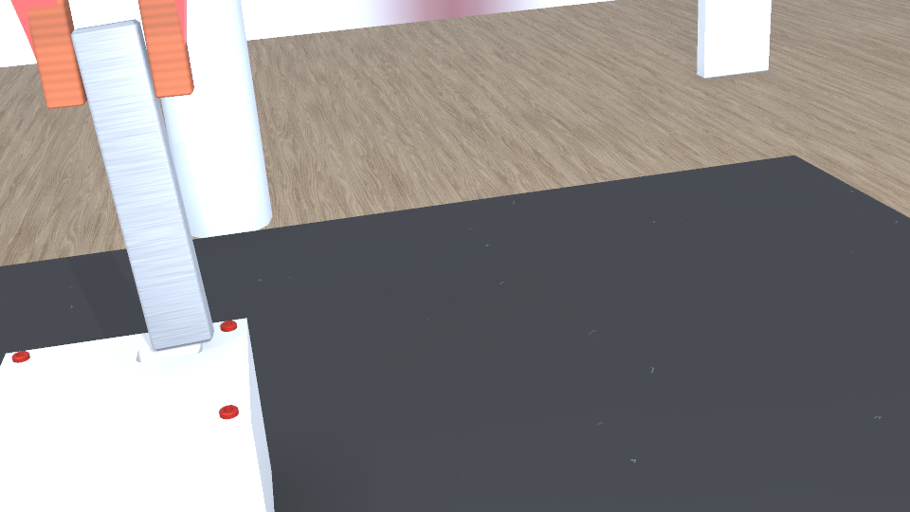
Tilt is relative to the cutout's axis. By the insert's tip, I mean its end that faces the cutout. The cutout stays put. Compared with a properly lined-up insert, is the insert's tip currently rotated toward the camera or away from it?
The tip is rotated 6° toward the camera.
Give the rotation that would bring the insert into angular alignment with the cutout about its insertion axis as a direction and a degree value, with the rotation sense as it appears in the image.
anticlockwise 3 deg
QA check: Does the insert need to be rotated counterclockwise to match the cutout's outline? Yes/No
Yes
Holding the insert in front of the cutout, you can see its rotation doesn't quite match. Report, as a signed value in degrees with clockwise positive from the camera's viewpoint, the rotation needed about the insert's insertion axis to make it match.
-3 degrees
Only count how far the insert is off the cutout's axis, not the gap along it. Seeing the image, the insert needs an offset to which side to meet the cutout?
The left
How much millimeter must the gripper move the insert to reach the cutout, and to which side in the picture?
4.6 mm to the left
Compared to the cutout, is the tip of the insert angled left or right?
Right.
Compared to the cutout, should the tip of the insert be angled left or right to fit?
Left.
